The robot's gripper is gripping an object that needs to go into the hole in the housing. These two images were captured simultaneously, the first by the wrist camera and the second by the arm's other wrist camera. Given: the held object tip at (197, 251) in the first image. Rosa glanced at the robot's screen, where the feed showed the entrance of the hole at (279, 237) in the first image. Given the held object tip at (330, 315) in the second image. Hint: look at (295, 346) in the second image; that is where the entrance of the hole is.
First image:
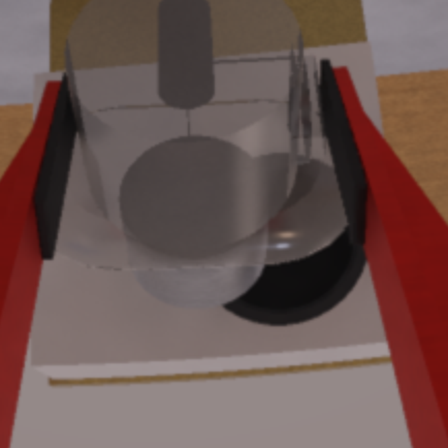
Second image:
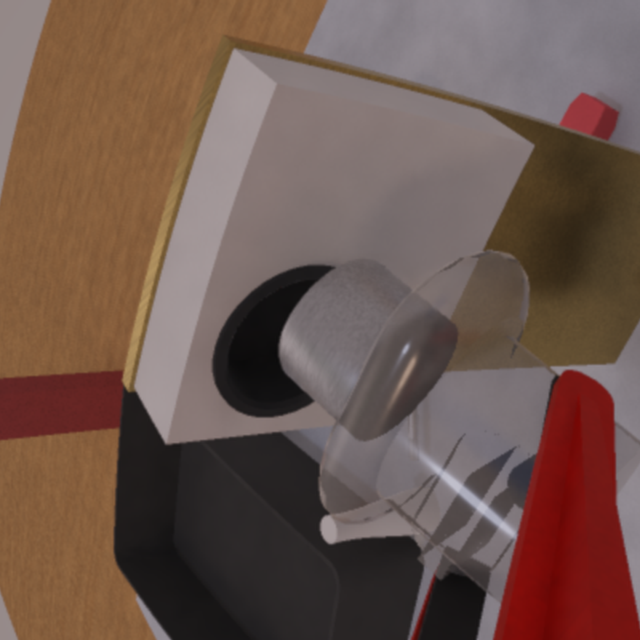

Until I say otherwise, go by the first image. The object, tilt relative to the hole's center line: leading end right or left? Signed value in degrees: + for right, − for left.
-4

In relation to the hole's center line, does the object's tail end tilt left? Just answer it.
no

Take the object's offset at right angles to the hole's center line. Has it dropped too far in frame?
Yes

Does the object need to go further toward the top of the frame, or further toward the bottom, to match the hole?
Further toward the top

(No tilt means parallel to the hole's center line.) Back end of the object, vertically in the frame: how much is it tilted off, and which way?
16°, up

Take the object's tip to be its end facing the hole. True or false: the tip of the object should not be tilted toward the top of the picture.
False
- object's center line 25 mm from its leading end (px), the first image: (192, 177)
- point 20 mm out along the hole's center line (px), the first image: (276, 209)
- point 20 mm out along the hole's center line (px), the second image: (344, 405)
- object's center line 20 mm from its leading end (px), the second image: (408, 383)
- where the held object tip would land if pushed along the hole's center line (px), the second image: (298, 278)
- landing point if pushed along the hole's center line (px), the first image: (204, 267)

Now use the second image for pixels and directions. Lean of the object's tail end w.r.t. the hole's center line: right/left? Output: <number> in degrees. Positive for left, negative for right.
-6
